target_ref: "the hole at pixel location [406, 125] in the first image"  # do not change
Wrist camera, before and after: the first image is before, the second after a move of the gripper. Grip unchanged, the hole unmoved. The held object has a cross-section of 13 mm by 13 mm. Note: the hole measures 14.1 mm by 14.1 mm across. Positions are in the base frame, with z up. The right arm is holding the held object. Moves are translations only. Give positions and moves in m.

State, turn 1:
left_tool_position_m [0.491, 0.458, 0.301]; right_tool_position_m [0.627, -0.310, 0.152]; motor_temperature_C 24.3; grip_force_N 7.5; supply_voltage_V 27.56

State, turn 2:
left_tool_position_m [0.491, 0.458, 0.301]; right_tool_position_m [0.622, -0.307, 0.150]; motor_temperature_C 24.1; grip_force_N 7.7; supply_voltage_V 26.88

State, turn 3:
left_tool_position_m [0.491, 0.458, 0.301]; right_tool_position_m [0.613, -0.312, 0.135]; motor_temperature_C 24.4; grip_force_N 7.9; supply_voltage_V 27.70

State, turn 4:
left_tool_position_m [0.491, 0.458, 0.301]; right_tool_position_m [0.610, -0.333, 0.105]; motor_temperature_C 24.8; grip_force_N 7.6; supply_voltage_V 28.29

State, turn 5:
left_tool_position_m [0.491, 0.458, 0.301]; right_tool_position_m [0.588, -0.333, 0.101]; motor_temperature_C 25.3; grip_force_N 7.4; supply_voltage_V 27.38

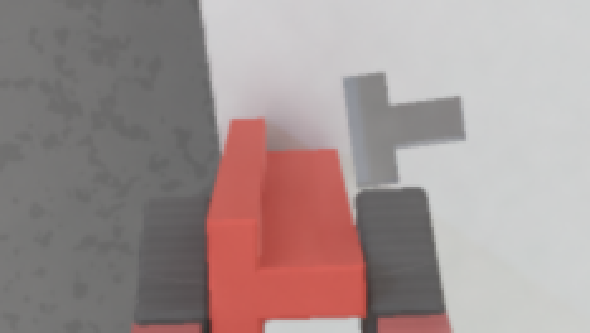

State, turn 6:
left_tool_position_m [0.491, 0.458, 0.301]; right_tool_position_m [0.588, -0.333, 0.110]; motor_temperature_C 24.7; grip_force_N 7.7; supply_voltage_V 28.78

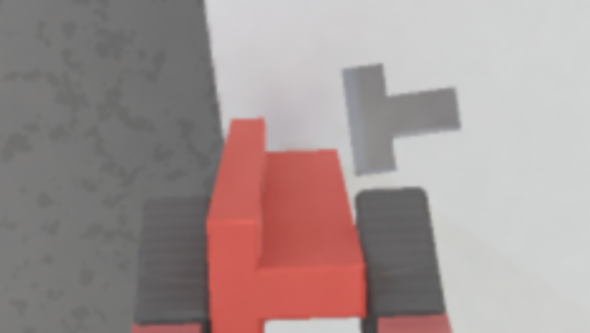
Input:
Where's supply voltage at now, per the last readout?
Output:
28.78 V
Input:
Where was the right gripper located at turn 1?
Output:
[0.627, -0.310, 0.152]
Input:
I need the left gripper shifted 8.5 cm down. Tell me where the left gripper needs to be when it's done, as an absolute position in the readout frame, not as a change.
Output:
[0.491, 0.458, 0.216]
